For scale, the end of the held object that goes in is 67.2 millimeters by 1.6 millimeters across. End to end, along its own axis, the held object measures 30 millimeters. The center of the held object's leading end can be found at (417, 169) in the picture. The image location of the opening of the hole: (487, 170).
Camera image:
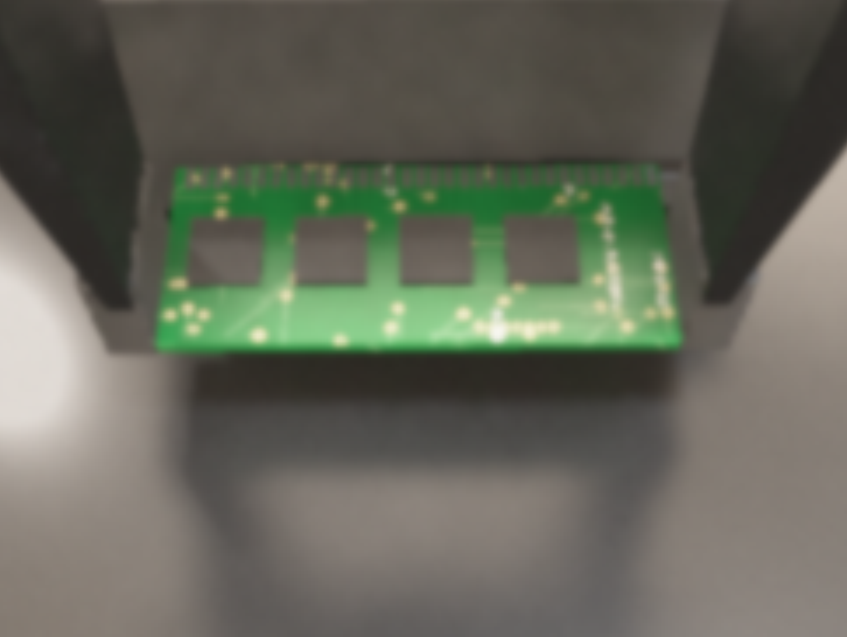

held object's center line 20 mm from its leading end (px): (418, 283)
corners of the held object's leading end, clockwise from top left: (186, 166), (649, 163), (646, 172), (188, 174)
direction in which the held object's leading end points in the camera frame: [-0.01, -0.91, 0.41]
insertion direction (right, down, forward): [-0.01, -0.91, 0.41]
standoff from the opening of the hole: 3.0 mm
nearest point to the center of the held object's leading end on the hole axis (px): (488, 186)
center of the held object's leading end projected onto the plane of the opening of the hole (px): (417, 153)

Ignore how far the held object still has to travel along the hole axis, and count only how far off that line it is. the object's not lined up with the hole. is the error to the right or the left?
to the left

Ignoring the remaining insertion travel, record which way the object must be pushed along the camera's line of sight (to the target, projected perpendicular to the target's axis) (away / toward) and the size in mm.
Away, 3.9 mm
